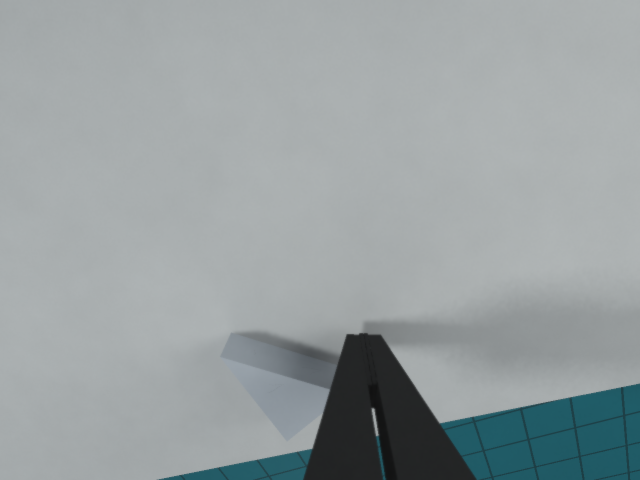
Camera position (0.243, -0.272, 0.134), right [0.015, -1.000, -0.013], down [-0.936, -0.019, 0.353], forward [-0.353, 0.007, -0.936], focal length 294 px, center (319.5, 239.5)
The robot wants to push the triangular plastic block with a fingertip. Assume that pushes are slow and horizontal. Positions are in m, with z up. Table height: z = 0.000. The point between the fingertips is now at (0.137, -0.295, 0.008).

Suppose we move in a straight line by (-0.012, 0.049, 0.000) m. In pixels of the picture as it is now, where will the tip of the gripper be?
(269, 360)

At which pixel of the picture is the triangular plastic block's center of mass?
(287, 385)

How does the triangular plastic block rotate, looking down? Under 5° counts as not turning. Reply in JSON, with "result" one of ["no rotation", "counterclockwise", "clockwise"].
{"result": "counterclockwise"}

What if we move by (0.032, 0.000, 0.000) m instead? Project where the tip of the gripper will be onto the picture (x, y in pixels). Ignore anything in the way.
(366, 290)

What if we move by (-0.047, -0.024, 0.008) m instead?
(401, 422)

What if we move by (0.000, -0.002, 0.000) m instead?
(365, 343)
